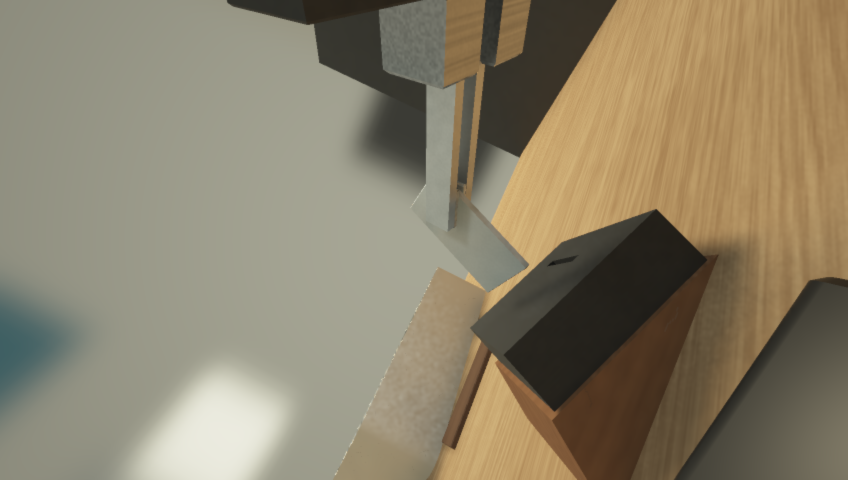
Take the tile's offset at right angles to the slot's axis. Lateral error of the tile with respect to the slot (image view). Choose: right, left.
Left
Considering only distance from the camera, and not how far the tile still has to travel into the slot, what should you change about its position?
Move it farther from the camera
